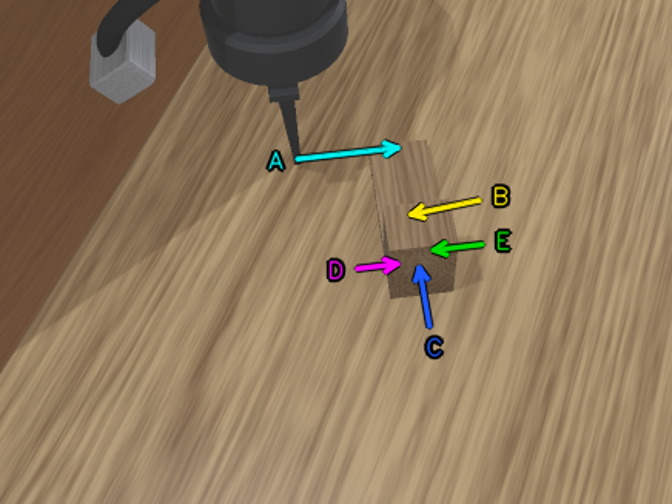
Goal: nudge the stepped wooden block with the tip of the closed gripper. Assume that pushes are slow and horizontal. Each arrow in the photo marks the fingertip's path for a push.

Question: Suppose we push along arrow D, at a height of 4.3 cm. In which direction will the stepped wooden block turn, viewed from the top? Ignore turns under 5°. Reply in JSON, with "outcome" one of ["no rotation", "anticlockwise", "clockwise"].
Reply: {"outcome": "anticlockwise"}
